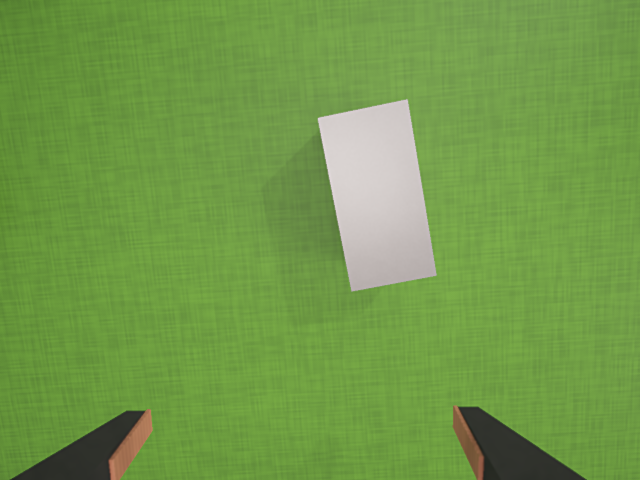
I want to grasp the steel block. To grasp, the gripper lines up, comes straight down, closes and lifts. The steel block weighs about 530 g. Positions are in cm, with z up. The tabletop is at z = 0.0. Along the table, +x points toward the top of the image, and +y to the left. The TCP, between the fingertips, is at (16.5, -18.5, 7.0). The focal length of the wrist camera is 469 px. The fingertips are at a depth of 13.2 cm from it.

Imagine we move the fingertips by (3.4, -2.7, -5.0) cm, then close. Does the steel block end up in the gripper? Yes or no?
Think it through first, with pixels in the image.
Open fingertips: (268, 266) and (496, 261)
Their height above the table: 2.0 cm
Way in: clear.
The fingers overlap it by 2.3 cm from their tips.
Width at the pads: 2.8 cm
Once gripped, the pads press on it about 5° from head-on.
Weight: about 530 g
Center of mass: (372, 194), 2.7 cm horizontally from the middle of where it's gripped
The pads can hold that.
Answer: Yes
